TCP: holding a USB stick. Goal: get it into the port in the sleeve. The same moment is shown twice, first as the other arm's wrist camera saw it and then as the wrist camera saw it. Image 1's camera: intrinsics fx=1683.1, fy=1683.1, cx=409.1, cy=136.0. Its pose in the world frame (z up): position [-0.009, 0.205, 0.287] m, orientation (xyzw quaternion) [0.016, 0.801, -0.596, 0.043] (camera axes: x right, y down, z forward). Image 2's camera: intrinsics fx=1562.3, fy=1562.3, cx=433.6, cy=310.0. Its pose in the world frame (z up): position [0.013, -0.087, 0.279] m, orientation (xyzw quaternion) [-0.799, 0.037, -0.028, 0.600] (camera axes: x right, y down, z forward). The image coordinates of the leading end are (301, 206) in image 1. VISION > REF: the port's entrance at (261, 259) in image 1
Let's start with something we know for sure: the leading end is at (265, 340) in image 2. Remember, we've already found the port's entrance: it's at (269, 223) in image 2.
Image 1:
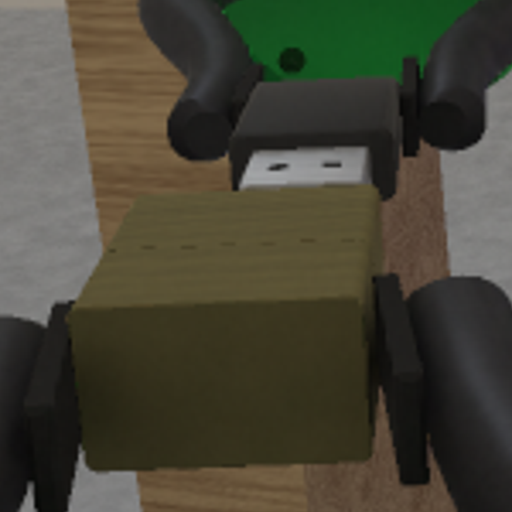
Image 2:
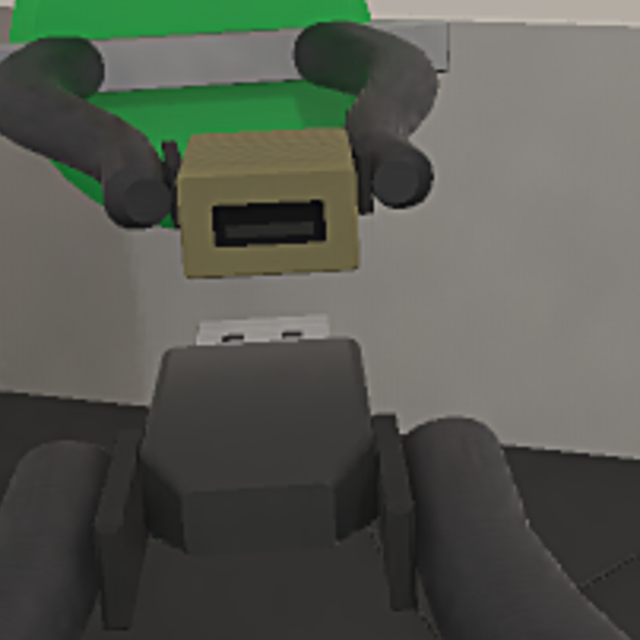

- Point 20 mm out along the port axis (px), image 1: (286, 182)
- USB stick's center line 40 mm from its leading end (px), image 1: (331, 99)
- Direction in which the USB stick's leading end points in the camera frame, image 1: [-0.03, 0.28, -0.96]
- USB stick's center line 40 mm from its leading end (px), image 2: (259, 519)
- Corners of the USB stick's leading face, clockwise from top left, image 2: (198, 321), (328, 313), (330, 359), (202, 367)
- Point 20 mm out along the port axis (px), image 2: (267, 272)
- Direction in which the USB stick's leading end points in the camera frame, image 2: [-0.09, -0.29, 0.95]
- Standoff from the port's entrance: 27.1 mm
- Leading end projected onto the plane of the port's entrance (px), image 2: (267, 265)
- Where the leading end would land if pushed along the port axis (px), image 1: (272, 313)

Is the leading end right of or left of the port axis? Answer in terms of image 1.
Right

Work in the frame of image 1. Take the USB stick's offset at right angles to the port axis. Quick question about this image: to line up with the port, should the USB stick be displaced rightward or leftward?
It should be displaced leftward.

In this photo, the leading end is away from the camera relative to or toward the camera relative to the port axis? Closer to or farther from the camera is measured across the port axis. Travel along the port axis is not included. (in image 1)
Away

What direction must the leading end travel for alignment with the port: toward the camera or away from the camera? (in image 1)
Toward

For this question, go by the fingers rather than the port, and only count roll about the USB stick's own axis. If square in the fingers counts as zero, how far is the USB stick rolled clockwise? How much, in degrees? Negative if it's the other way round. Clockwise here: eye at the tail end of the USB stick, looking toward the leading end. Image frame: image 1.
0.0
